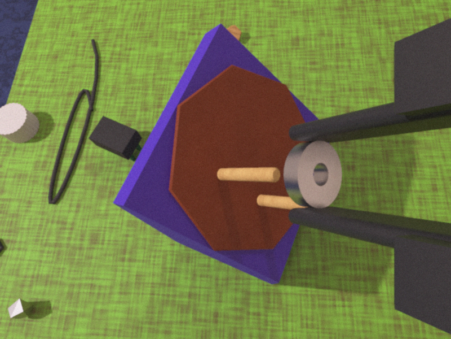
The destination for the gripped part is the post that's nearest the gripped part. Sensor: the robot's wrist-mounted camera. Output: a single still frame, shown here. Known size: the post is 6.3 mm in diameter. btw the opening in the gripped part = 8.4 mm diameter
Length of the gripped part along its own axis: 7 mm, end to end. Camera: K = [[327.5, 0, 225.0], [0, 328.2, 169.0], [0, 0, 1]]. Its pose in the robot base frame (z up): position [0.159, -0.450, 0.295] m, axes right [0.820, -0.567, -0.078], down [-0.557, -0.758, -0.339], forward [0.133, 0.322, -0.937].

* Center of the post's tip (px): (276, 174)
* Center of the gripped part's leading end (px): (306, 174)
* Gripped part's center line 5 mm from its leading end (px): (316, 174)
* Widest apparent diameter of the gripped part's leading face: 64 px
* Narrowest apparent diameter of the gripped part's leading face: 44 px
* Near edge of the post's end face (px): (272, 174)
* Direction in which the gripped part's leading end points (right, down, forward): [-0.57, 0.01, 0.82]
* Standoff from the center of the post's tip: 17.0 mm
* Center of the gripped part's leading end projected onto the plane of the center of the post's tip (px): (275, 174)
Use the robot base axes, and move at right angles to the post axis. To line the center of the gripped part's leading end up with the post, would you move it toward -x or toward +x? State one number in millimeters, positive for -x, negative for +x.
-0.5
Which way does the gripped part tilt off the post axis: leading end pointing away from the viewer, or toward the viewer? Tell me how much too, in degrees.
0°
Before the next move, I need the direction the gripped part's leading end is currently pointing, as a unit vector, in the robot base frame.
[-0.36, 0.58, -0.73]
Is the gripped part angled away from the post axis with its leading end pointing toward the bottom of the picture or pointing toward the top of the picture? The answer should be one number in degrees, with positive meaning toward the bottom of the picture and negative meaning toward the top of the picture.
0
